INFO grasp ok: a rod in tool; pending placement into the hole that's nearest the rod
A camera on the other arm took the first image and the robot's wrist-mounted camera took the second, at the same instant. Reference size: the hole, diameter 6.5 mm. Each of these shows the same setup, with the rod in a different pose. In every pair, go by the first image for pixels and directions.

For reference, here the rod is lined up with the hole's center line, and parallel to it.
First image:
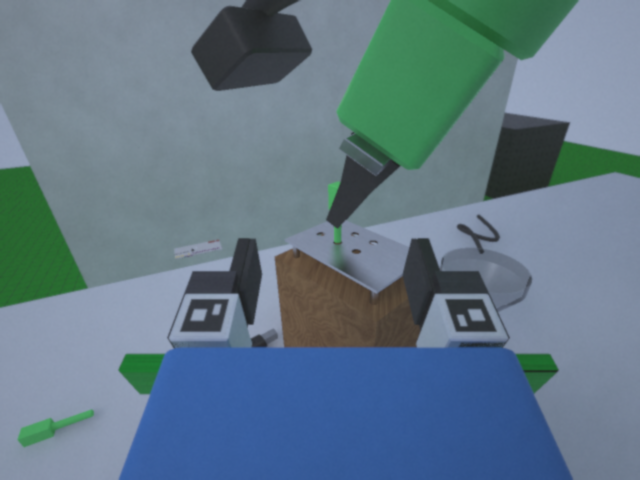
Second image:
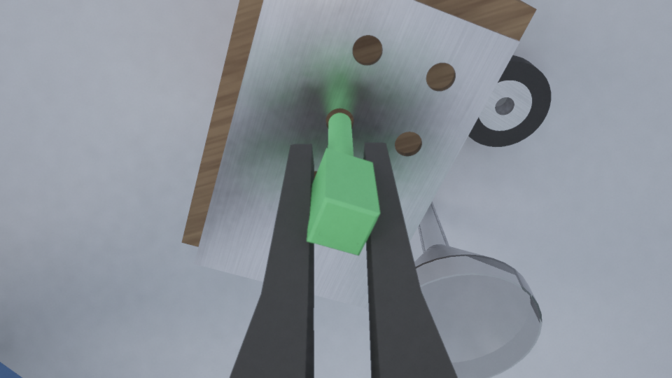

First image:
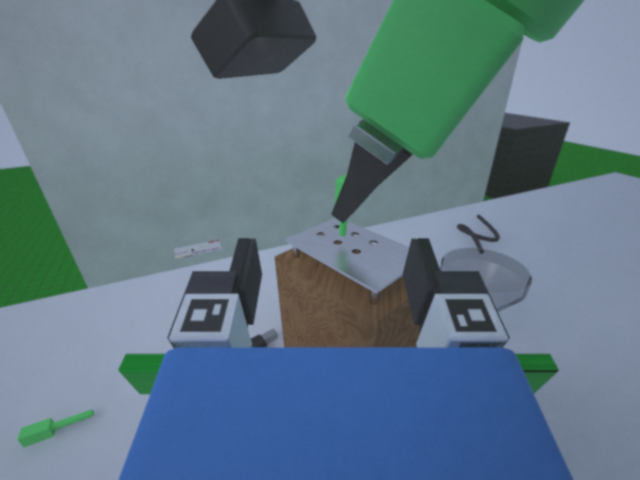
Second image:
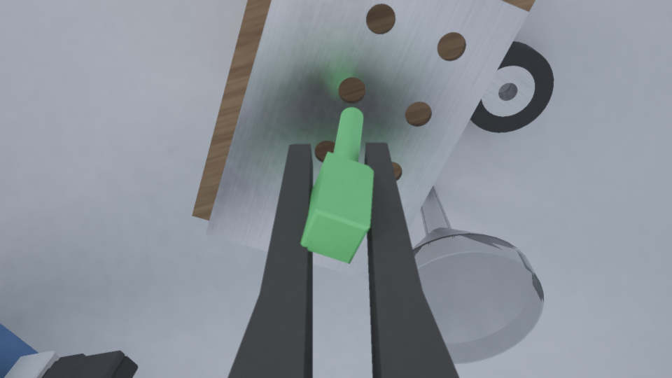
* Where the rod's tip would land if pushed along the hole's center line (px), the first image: [342, 243]

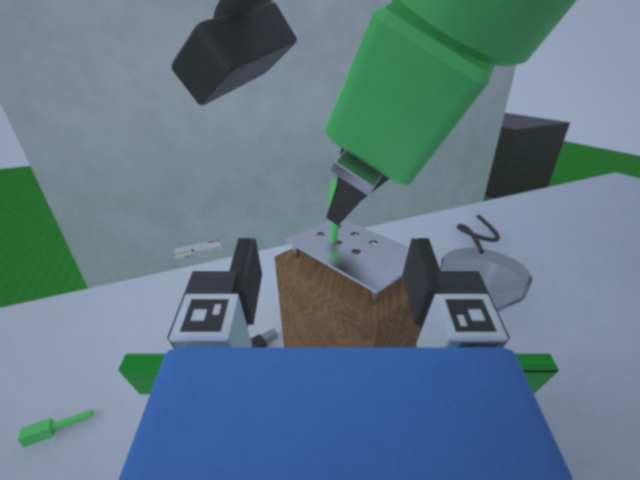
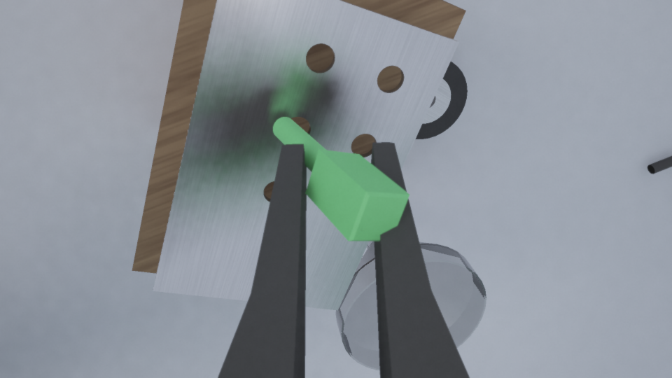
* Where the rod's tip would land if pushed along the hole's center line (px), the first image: [333, 244]

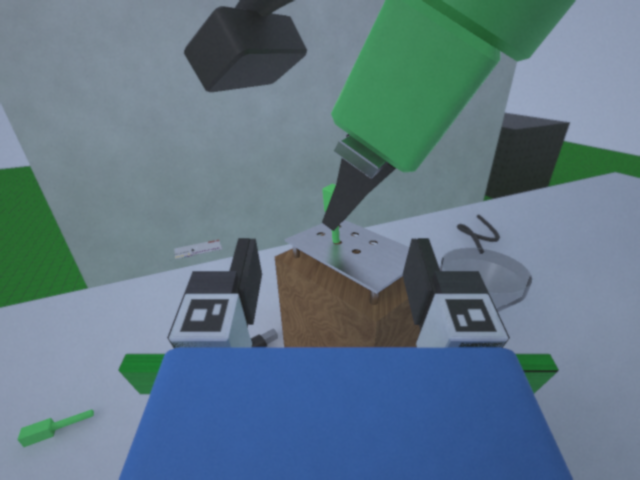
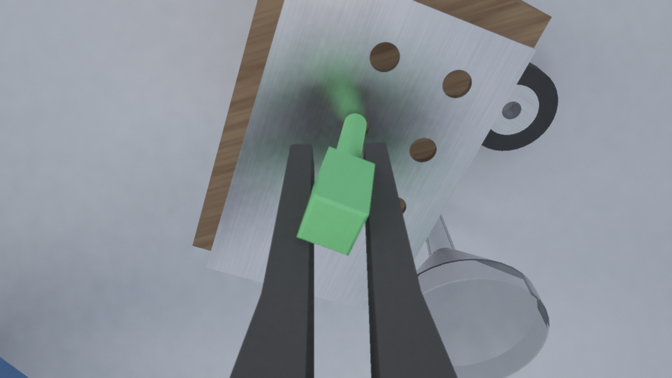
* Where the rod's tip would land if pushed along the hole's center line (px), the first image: [336, 242]

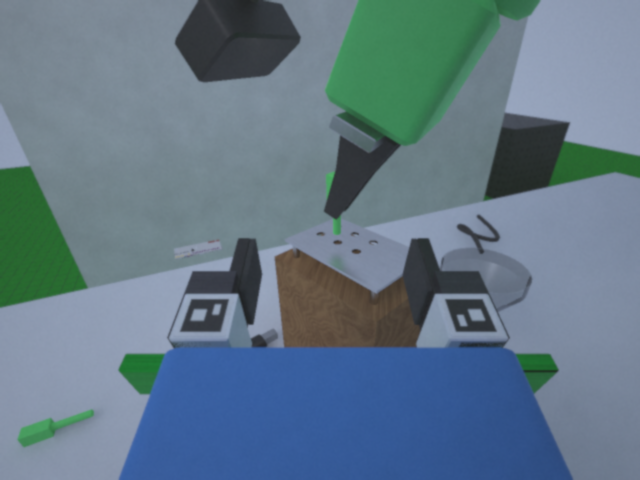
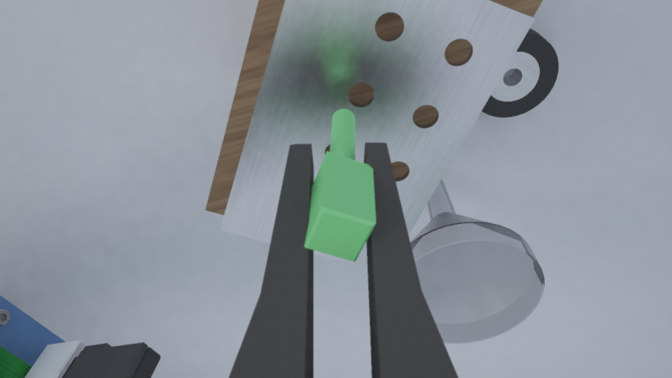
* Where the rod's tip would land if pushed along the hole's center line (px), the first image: [336, 245]

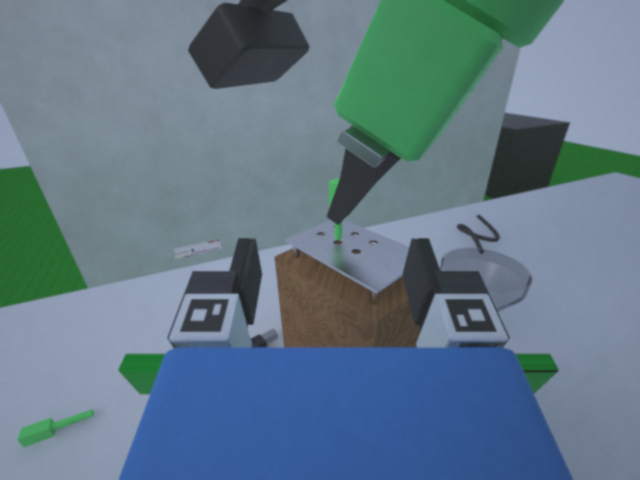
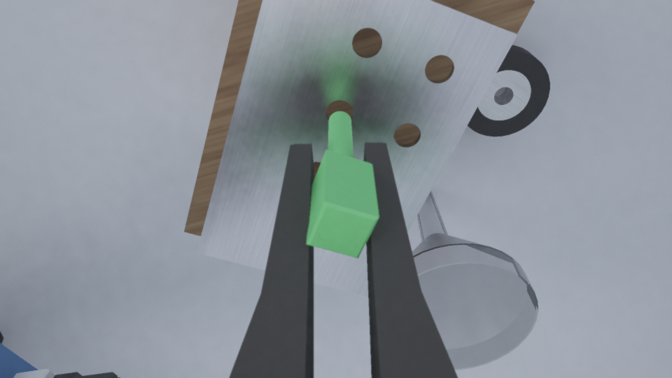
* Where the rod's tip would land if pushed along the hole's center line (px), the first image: [338, 242]
